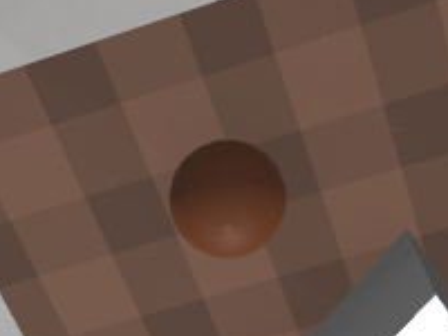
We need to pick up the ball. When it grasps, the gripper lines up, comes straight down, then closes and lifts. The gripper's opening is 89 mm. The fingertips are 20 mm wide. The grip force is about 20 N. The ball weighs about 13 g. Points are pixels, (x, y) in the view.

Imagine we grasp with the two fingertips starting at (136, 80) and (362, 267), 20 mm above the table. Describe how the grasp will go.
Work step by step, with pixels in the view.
Way in: clear.
The fingers overlap it by 14 mm from their tips.
Width at the pads: 32 mm
Once gripped, the pads press on it about 15° from head-on.
Weight: about 13 g
Center of mass: (227, 198), 9 mm horizontally from the middle of where it's gripped
The pads can hold that.
Answer: It's held firmly, and lifts cleanly.
